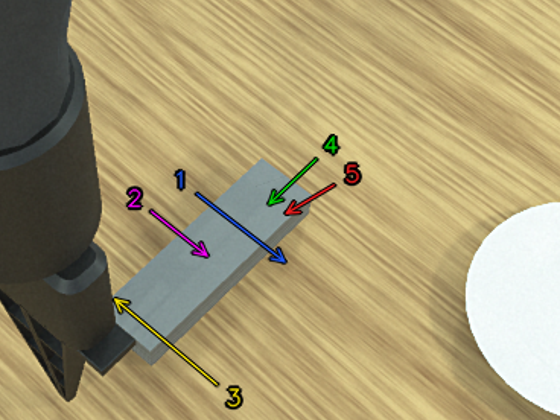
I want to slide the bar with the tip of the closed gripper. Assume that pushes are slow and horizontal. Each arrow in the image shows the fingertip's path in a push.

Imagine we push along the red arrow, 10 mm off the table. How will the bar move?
It slides along with almost no turn.
